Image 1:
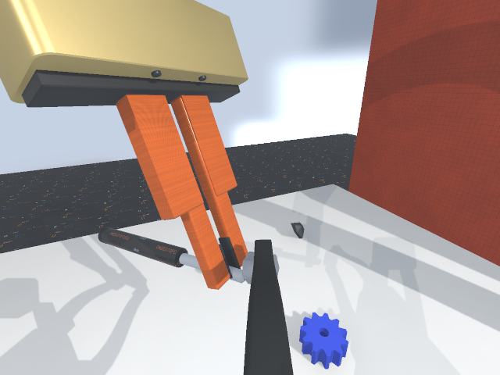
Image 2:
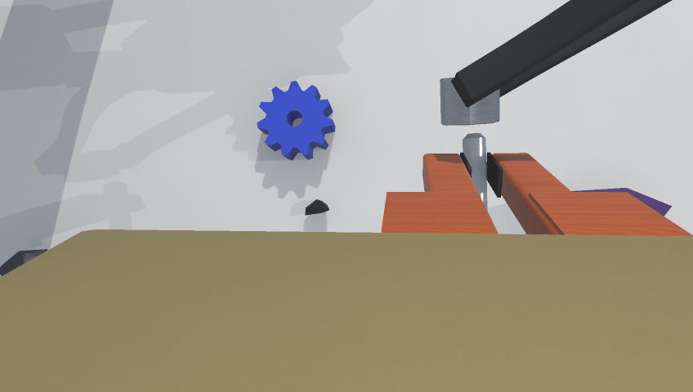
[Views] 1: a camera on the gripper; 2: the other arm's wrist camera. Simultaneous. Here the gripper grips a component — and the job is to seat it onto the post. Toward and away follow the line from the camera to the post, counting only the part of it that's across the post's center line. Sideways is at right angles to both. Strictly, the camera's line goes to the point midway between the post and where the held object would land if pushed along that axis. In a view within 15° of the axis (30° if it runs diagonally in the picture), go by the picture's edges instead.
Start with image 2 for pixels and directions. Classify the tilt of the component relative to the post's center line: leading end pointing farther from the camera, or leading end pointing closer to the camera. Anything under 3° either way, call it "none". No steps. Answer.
farther
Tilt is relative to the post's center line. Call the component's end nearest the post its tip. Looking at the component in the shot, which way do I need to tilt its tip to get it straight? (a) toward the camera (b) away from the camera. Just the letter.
a
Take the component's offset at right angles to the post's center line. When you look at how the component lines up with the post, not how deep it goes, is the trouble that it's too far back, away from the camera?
No
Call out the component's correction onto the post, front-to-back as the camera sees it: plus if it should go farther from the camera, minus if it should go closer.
+7 mm
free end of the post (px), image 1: [245, 277]
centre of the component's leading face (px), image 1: [250, 267]
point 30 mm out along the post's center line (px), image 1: [288, 290]
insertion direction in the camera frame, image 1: [-0.86, -0.07, 0.50]
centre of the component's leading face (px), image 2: [469, 123]
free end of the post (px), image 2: [474, 133]
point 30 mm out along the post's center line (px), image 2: [472, 50]
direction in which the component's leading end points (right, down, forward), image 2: [0.06, 0.98, 0.20]
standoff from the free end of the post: 3 mm
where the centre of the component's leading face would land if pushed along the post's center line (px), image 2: [469, 132]
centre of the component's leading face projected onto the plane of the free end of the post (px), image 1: [246, 266]
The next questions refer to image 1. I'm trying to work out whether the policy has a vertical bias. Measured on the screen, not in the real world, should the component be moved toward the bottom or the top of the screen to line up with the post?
Bottom
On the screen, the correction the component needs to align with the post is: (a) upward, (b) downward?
(b) downward
